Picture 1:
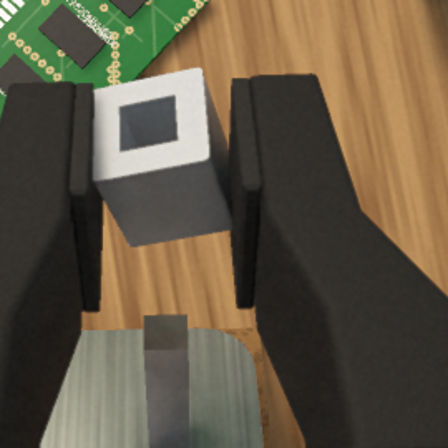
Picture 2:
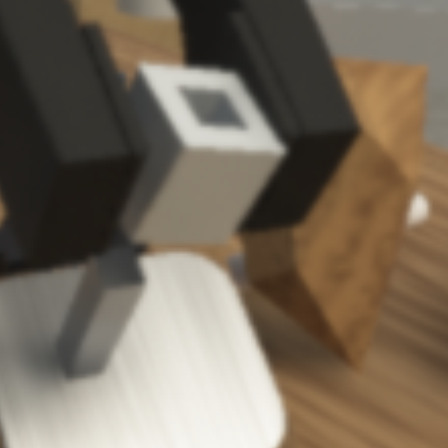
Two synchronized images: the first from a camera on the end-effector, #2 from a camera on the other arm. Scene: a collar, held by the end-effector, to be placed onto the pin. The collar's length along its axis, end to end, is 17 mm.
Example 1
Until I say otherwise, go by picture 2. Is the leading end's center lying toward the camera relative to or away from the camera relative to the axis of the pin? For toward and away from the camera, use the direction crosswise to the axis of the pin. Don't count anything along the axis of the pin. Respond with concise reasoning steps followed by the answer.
Picture 2: leading end at (157, 203), pin at (119, 267)
Picture 1: leading end at (179, 194), pin at (165, 331)
Let g be the gap along the axis, d the offset away from picture 2's camera, and s the offset to the right in picture 2
s ≈ 1.1 mm
In picture 2 it looks 9.6 mm out along the axis: 0.57 g + 0.82 d = 9.6
In picture 1 it looks 19.0 mm out along the axis: 0.61 g - 0.61 d + 0.5 s = 19.0
Solving: g = 24.7 mm, d = -5.5 mm
Answer: toward

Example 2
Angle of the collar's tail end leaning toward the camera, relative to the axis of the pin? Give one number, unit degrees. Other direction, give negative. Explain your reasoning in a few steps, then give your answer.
Leading end at (157, 203)
10 mm back along its center line: (189, 146)
If it were straight, that would be at (178, 158)
The difference has a component of 17.5 px away from the camera
At about 6.08 px/mm, that's 17.5 / 6.08 = 2.9 mm
Its tail end leans asin(2.9 / 10) = 17° that way, so its leading end points toward the camera
Answer: -17

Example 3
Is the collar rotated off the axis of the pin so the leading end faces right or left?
left

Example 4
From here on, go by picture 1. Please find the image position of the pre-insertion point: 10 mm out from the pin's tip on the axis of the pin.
(164, 289)

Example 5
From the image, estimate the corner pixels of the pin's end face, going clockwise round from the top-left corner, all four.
(143, 315), (187, 314), (188, 349), (143, 350)

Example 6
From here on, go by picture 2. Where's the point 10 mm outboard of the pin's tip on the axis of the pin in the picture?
(136, 231)

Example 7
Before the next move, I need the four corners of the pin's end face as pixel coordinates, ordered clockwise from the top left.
(91, 251), (133, 245), (147, 283), (105, 290)

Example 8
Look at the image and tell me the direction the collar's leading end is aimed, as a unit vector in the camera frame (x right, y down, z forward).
[-0.41, 0.67, 0.62]

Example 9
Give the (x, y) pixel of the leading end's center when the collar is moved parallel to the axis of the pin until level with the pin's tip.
(114, 297)

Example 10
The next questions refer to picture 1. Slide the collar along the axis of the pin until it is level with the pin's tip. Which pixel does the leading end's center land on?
(180, 307)
